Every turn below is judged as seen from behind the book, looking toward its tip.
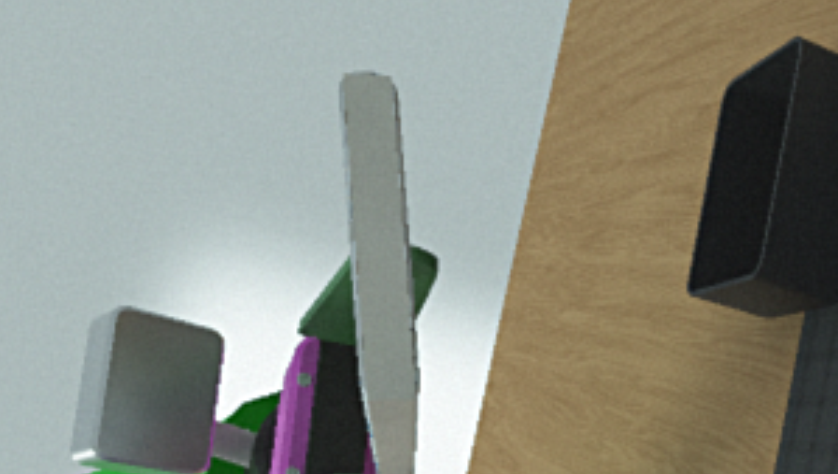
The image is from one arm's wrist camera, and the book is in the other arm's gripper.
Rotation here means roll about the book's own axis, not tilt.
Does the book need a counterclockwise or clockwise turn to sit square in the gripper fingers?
Counterclockwise

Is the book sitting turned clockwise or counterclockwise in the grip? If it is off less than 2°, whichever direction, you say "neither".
Clockwise
